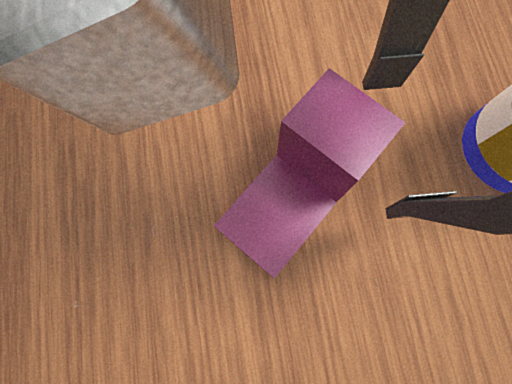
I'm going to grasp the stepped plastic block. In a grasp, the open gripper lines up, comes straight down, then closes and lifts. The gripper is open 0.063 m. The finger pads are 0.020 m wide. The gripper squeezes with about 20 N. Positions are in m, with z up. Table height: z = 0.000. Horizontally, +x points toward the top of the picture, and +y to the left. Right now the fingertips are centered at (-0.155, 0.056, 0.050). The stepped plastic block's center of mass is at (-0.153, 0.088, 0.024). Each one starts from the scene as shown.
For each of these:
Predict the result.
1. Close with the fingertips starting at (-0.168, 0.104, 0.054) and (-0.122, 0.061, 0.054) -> It's held firmly, and lifts cleanly.
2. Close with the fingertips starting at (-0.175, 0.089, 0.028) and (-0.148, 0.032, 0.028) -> It slips out as the fingers close.
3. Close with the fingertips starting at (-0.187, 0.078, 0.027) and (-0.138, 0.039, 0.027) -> It's held firmly, and lifts cleanly.
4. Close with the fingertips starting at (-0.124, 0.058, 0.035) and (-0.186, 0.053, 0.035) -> It slips out as the fingers close.
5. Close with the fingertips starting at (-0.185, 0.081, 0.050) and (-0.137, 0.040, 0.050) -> It's held firmly, and lifts cleanly.
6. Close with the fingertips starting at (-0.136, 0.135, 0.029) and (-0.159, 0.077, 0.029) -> A finger hits the stepped plastic block on the way in.
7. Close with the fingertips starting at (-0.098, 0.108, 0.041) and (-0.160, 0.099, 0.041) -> A finger hits the stepped plastic block on the way in.
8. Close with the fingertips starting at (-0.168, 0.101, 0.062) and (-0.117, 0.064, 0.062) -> The fingers miss it, and close on air.
